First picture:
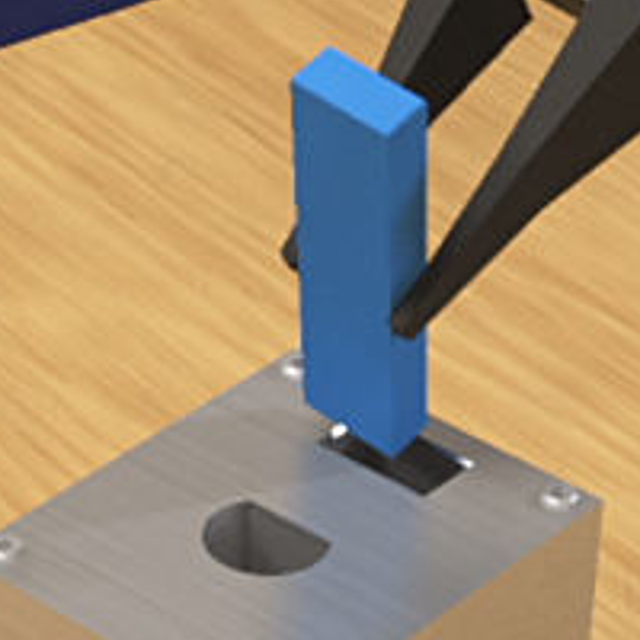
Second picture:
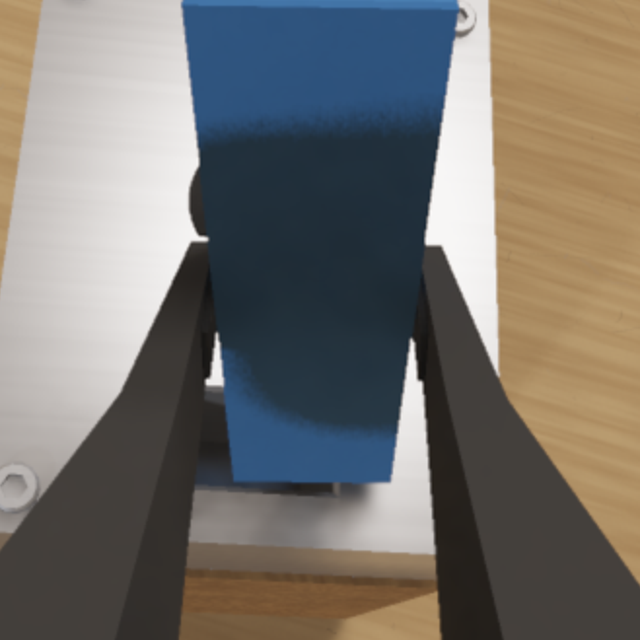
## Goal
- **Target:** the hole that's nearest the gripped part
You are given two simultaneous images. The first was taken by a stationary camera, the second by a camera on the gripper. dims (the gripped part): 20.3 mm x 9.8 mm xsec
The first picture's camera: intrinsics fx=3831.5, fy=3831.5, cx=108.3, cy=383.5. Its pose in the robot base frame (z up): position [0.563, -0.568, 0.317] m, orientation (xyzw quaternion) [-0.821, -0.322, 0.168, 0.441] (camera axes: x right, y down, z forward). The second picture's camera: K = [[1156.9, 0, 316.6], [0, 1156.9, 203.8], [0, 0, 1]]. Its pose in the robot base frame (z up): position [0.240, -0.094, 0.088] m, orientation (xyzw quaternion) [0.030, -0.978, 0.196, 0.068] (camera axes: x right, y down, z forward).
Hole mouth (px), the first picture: (394, 452)
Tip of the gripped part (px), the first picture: (365, 415)
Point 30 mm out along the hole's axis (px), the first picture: (403, 308)
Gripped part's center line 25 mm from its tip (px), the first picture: (363, 323)
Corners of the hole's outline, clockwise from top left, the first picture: (321, 442), (366, 412), (468, 463), (423, 494)
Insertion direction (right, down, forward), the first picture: [-0.01, 0.83, 0.56]
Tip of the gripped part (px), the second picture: (313, 448)
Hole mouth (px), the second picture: (250, 439)
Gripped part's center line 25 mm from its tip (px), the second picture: (314, 351)
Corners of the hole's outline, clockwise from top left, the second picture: (167, 387), (336, 398), (334, 492), (159, 482)
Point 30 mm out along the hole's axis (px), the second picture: (275, 387)
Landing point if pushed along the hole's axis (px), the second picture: (309, 453)
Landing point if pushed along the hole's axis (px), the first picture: (364, 431)

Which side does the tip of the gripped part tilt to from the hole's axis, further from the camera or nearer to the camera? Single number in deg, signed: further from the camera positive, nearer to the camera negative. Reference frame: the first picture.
+17

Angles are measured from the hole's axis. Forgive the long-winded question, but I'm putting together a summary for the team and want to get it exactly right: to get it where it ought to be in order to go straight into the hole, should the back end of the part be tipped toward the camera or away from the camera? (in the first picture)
Away

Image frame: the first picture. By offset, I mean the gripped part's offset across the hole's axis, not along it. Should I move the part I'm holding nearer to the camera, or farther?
I should move it nearer.

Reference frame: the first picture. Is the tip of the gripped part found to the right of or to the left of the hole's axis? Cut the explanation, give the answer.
Left

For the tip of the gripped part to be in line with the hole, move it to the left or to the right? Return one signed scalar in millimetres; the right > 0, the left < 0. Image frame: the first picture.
+5.5

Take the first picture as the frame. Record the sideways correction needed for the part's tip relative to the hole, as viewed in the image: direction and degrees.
Left, 3°

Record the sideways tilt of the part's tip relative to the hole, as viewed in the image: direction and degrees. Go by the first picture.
Right, 3°

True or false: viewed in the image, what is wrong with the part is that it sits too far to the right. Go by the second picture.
True

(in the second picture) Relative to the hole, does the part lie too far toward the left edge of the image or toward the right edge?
It lies too far toward the right edge.

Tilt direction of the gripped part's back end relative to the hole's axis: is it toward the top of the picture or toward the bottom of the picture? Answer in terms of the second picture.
Up

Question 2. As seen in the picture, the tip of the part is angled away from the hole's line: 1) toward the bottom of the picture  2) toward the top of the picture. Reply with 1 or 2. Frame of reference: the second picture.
1
